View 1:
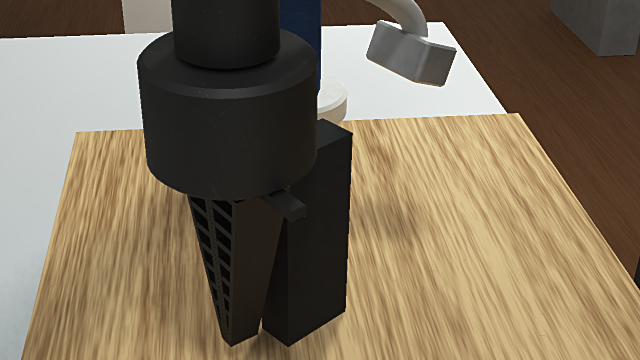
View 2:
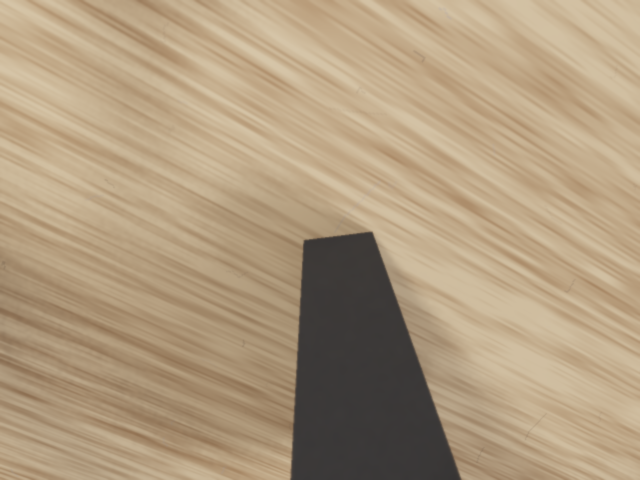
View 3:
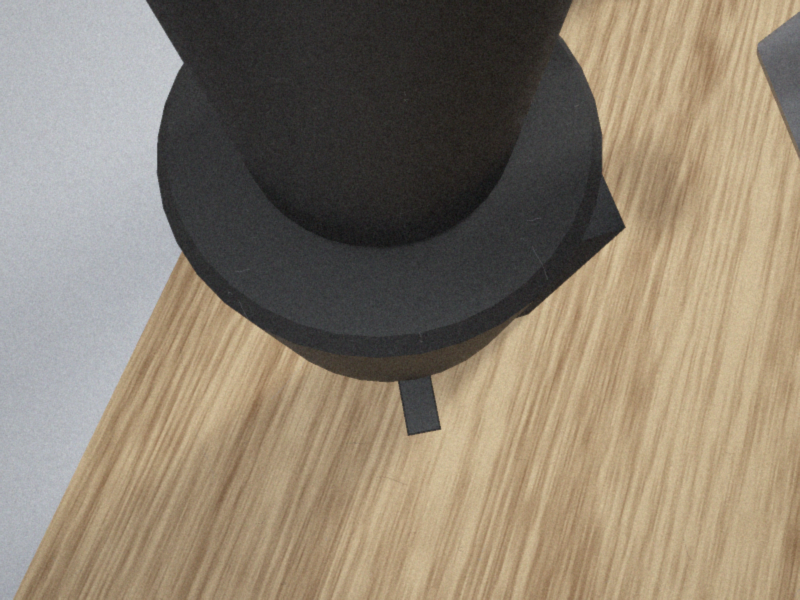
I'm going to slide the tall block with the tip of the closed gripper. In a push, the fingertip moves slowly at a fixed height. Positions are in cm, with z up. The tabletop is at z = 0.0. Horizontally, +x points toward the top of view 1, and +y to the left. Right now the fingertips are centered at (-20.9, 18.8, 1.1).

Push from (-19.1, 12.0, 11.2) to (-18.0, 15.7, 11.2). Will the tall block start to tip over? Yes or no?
Yes
